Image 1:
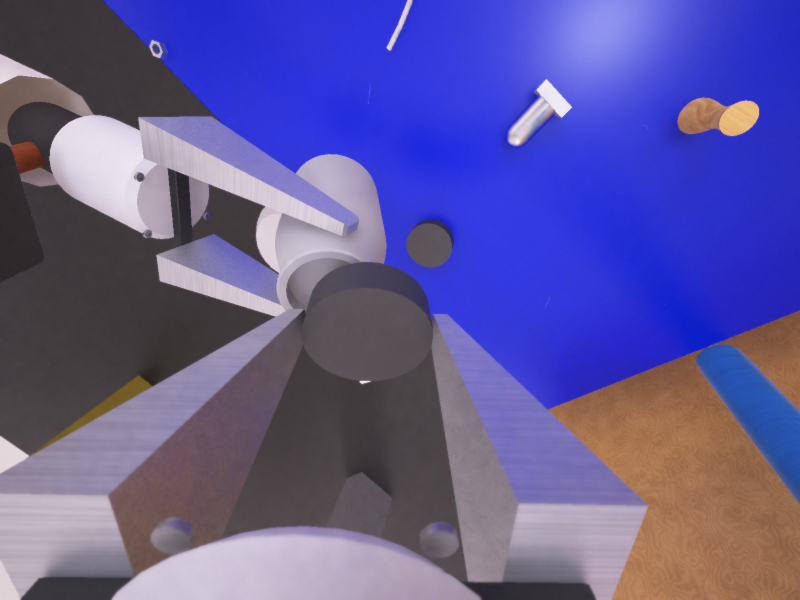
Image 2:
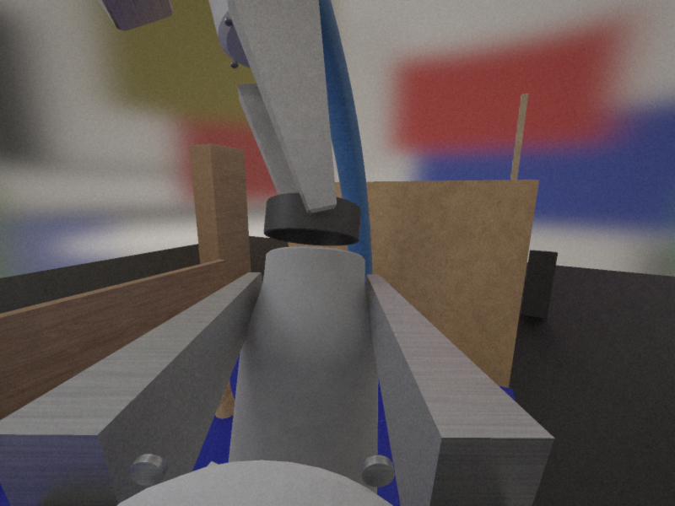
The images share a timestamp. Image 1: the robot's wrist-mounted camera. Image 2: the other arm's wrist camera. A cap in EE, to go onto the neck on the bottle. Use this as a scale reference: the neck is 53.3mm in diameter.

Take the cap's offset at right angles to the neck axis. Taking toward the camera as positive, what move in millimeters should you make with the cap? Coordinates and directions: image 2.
20 mm
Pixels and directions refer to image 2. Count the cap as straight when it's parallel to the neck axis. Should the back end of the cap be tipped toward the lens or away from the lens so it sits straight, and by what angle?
Away from the lens, 5°
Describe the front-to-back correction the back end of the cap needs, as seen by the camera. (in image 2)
Leaning away from the camera
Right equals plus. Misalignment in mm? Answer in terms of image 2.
-3 mm
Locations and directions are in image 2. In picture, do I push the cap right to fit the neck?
Yes
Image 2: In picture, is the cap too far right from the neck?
No
